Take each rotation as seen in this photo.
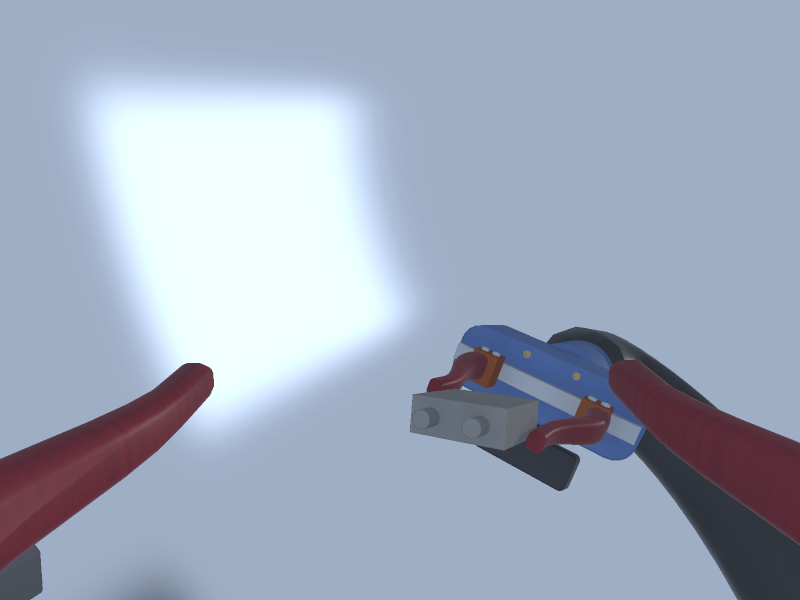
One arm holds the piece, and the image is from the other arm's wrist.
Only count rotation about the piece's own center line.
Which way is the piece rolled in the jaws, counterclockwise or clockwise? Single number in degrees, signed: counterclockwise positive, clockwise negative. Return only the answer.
+19
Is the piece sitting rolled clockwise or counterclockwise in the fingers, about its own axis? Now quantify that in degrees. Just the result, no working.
19° counterclockwise
